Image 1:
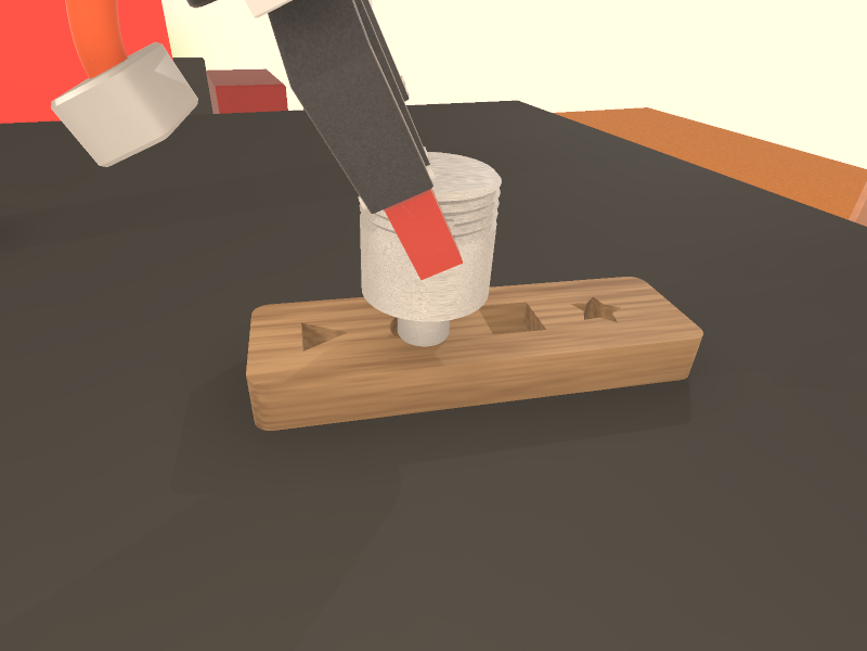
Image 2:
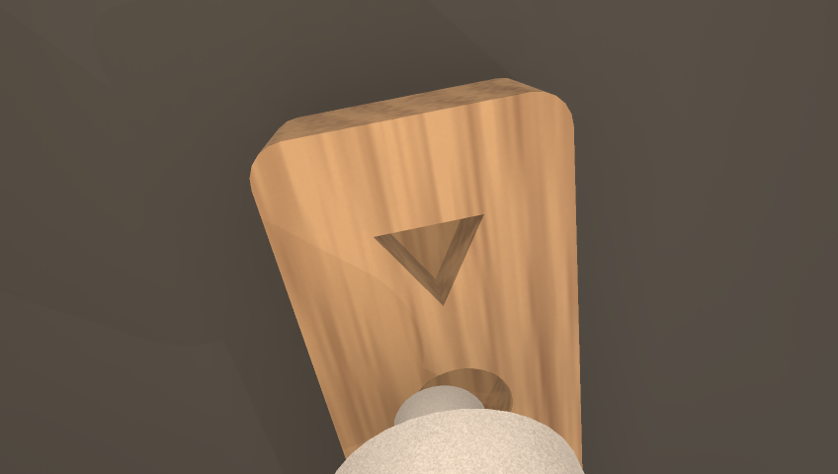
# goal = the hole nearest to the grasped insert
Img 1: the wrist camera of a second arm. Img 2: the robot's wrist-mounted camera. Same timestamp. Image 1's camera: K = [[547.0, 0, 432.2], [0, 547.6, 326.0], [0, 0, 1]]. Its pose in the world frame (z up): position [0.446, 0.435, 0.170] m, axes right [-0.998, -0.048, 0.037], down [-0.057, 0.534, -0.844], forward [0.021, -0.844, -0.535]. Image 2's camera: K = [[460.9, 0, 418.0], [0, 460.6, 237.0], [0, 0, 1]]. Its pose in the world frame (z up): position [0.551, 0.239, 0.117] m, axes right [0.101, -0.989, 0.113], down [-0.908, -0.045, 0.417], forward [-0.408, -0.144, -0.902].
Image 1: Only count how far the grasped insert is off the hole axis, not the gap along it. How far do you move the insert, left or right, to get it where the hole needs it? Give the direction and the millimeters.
3 mm left

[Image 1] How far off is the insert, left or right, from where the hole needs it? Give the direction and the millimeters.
3 mm right

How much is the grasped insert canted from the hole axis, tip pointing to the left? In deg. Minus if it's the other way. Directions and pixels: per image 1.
+1

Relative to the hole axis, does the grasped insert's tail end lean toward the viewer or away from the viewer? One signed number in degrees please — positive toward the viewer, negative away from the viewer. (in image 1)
+1

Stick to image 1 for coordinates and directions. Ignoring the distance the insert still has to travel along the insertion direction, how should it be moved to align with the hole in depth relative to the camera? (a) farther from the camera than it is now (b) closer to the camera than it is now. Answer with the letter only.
a

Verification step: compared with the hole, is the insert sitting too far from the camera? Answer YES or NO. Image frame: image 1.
NO
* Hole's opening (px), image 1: x=417, y=326
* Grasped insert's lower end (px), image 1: x=423, y=332
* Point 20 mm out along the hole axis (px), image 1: x=418, y=290
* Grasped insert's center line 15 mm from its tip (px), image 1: x=424, y=305
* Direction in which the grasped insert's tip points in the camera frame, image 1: [-0.05, 0.84, 0.55]
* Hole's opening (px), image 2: x=461, y=409
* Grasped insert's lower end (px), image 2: x=439, y=419
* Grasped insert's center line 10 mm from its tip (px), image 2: x=445, y=450
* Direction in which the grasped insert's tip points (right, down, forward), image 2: [-0.10, -0.43, 0.90]
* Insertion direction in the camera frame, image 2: [-0.11, -0.42, 0.90]
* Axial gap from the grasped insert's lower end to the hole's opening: 0 mm
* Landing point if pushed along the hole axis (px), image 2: x=439, y=418
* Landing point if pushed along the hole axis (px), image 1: x=423, y=332

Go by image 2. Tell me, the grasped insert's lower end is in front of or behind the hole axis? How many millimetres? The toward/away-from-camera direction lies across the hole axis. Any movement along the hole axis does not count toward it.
1 mm behind
